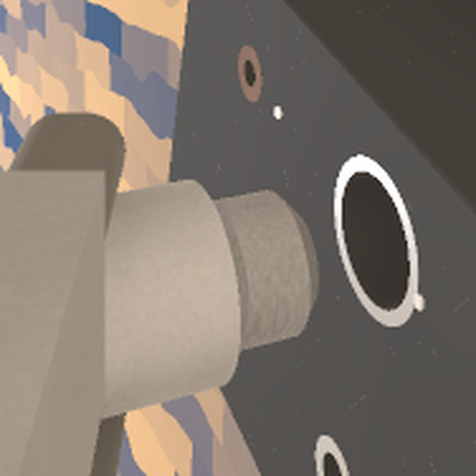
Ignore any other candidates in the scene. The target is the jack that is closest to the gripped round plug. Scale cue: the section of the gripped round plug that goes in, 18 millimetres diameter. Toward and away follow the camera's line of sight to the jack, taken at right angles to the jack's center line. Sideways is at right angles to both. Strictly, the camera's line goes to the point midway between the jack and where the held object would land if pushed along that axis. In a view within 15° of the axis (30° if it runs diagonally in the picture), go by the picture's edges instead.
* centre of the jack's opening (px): [373, 239]
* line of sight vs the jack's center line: 61°
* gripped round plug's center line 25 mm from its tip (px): [121, 297]
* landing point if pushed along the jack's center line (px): [377, 239]
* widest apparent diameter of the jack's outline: 143 px
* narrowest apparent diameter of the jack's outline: 61 px
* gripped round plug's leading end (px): [296, 257]
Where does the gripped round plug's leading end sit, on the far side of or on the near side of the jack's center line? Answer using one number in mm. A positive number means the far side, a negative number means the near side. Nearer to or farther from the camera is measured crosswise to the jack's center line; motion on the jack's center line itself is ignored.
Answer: -1.0
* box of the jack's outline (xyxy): [341, 170, 409, 310]
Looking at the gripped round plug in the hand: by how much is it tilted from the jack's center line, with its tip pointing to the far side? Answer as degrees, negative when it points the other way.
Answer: 0
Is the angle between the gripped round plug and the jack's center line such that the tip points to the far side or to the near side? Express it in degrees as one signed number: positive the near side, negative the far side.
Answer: 0
